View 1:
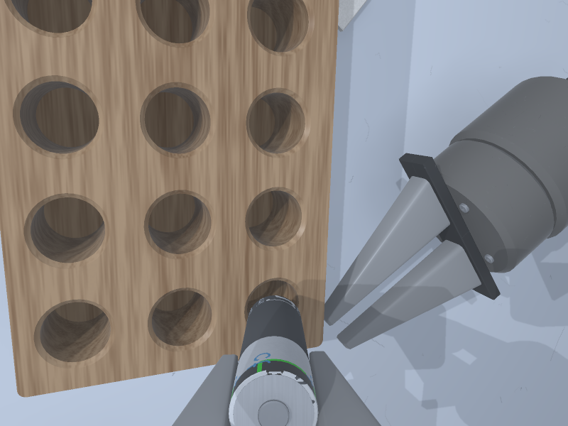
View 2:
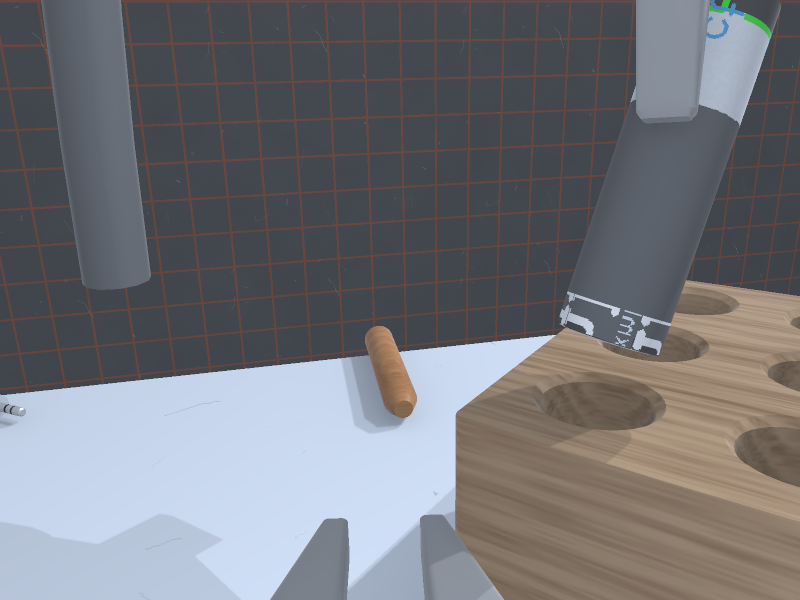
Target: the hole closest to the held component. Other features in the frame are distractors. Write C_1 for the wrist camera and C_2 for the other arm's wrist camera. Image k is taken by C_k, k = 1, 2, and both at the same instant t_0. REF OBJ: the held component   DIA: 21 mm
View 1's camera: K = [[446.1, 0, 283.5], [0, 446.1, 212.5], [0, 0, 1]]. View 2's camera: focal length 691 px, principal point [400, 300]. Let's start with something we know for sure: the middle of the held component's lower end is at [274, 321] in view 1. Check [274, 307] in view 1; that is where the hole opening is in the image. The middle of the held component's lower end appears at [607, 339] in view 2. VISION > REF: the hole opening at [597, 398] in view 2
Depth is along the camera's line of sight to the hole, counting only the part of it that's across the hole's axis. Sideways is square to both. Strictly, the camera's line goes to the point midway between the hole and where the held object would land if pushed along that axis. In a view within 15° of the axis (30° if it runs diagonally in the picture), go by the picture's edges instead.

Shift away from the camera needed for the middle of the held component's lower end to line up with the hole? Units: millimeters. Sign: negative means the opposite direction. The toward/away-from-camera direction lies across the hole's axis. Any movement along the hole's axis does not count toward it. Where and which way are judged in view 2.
-4
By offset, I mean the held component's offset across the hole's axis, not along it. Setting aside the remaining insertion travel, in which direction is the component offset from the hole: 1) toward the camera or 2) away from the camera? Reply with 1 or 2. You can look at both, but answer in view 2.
2
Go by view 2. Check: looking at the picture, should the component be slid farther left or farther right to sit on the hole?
Farther left
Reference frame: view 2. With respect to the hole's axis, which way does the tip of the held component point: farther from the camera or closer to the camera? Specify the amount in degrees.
closer, 17 degrees
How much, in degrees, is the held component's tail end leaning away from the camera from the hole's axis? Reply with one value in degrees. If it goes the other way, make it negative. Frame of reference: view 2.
17
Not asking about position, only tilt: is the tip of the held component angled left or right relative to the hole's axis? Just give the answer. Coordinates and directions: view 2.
left
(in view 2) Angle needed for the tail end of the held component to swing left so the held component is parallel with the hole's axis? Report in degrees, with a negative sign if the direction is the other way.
14
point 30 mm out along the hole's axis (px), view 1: [303, 341]
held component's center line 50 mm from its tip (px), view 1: [273, 377]
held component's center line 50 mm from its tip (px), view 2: [688, 99]
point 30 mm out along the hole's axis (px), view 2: [608, 256]
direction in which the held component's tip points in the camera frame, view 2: [-0.29, 0.95, 0.10]
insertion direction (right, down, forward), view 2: [0.02, 0.95, 0.31]
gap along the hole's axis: 11 mm
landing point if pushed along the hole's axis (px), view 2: [603, 390]
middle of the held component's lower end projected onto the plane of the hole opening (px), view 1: [265, 309]
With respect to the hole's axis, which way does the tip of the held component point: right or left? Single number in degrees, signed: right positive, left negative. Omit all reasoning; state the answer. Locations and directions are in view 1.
11
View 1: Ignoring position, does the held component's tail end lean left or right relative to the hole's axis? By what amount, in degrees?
left, 11 degrees
